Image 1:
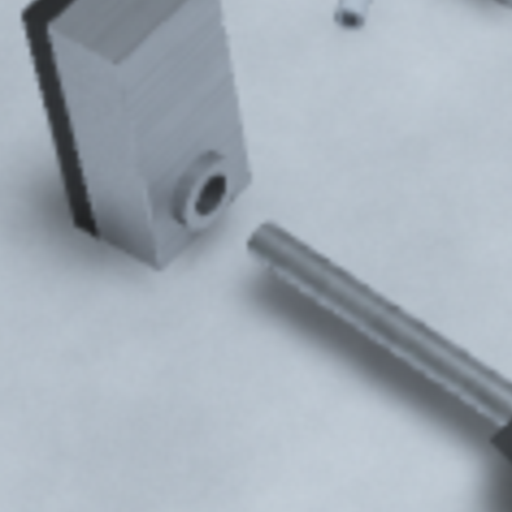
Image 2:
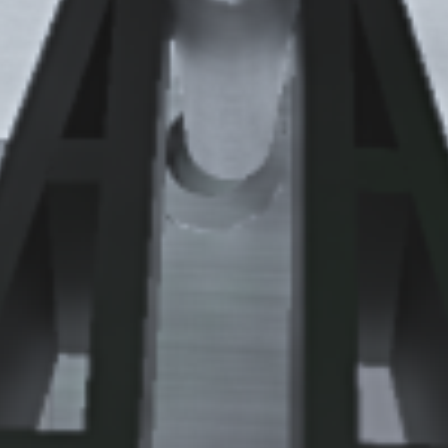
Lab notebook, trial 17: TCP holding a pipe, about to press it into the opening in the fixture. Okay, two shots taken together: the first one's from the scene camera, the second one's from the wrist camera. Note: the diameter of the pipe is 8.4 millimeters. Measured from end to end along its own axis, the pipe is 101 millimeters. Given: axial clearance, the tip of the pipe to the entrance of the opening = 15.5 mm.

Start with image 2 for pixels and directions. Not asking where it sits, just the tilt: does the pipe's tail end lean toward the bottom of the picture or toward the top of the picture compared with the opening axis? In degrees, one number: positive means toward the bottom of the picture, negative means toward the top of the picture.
-0.1
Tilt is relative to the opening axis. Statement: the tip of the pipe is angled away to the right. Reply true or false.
false
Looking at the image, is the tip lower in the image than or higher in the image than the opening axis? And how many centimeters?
0.03 cm lower
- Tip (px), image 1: [261, 238]
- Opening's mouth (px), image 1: [211, 195]
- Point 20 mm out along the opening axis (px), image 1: [289, 238]
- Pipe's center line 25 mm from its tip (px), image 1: [354, 301]
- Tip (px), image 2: [229, 136]
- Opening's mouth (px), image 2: [209, 150]
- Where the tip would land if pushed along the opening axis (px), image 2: [240, 153]
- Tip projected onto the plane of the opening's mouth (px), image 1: [200, 204]
